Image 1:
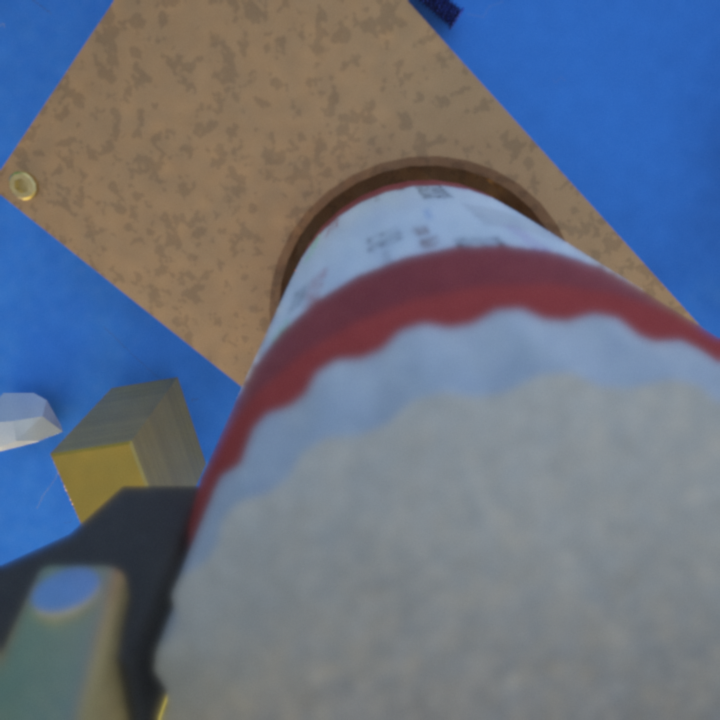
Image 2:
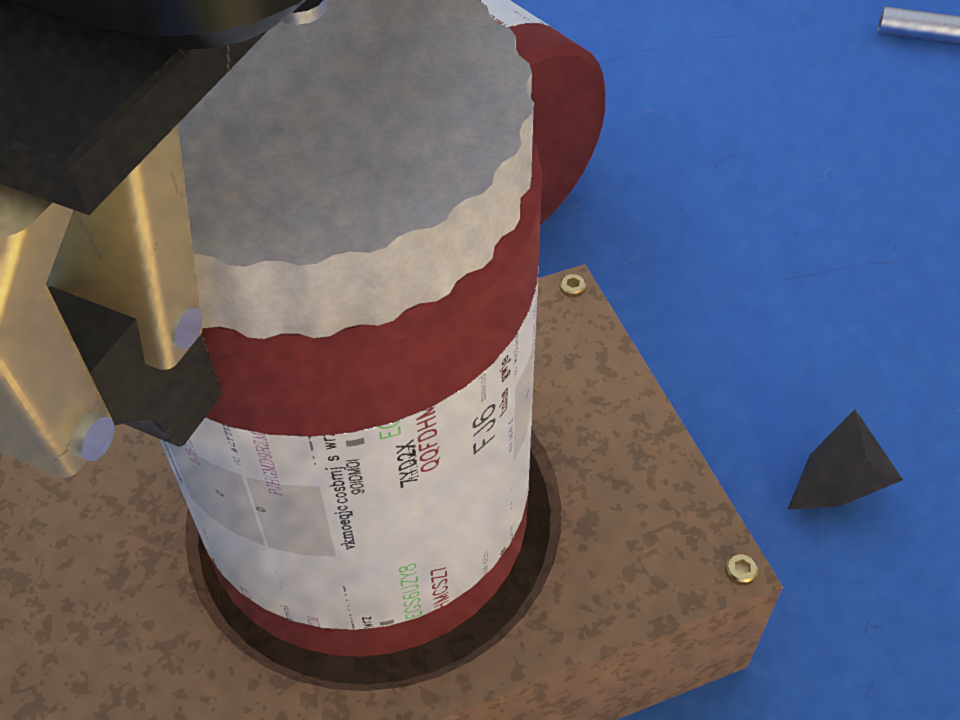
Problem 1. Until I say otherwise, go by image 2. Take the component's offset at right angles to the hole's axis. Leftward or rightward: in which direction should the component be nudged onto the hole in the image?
Rightward
